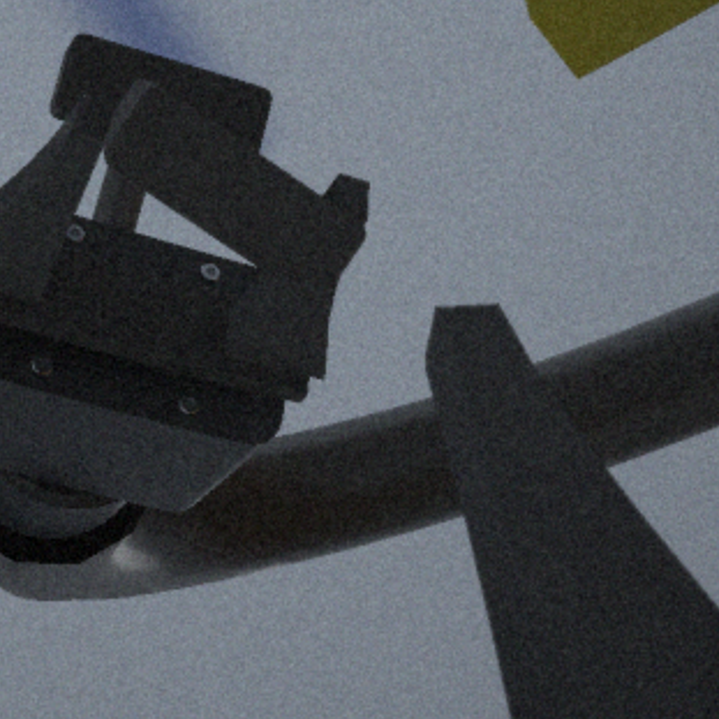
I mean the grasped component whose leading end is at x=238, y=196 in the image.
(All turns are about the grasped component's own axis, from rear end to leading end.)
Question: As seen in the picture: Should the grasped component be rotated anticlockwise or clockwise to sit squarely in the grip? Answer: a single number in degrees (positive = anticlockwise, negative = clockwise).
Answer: 17

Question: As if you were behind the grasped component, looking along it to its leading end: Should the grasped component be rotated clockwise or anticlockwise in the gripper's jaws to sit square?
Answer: clockwise

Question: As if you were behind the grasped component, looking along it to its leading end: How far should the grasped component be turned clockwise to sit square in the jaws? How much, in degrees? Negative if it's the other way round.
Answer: 17
